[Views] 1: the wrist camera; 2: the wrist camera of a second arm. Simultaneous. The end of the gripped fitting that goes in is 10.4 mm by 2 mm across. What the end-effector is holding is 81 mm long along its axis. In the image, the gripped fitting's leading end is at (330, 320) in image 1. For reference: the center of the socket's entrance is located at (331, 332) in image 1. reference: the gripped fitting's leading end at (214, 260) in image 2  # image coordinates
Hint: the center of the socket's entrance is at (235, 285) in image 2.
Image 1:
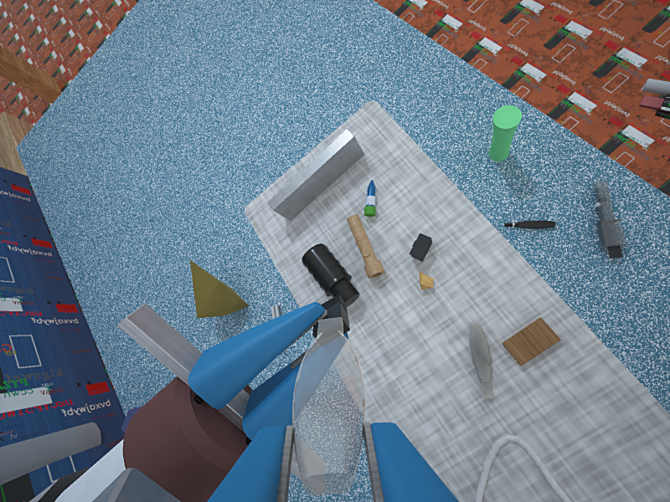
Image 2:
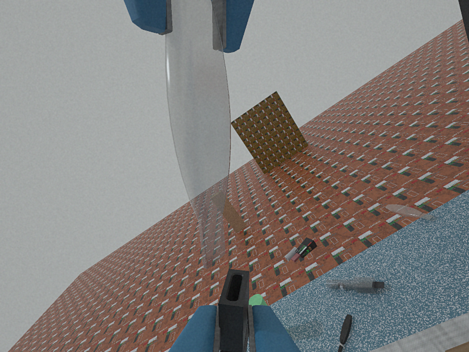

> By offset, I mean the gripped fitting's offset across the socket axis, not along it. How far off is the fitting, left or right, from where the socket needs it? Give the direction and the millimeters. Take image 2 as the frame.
7 mm left
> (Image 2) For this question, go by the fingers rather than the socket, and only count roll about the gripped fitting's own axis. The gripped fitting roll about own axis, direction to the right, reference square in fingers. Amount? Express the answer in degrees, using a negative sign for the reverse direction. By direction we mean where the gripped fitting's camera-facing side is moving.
+7
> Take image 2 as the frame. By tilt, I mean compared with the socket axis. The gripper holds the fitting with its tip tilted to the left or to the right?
The tip is tilted to the right.
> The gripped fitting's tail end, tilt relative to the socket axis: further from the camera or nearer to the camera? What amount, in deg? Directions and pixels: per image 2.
further, 1°
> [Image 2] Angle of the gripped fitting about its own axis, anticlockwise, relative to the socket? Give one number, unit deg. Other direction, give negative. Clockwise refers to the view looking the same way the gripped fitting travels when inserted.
-24
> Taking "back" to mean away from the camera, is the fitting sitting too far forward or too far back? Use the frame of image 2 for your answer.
too far back
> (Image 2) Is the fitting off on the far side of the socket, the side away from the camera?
Yes
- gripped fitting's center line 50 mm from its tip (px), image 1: (329, 389)
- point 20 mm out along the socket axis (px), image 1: (332, 356)
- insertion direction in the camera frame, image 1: [-0.03, -0.25, 0.97]
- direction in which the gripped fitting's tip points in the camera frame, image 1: [0.00, -0.20, 0.98]
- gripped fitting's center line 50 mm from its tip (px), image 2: (201, 106)
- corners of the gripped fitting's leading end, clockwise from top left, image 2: (203, 267), (221, 252), (225, 253), (207, 269)
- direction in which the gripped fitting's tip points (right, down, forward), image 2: [0.06, 0.97, 0.25]
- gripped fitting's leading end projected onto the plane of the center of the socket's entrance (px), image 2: (215, 274)
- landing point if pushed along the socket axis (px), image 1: (330, 314)
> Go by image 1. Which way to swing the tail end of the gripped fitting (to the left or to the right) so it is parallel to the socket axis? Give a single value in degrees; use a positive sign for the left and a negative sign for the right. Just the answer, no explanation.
-1
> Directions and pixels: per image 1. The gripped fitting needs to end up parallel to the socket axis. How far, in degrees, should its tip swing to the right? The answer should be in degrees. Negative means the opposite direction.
-1
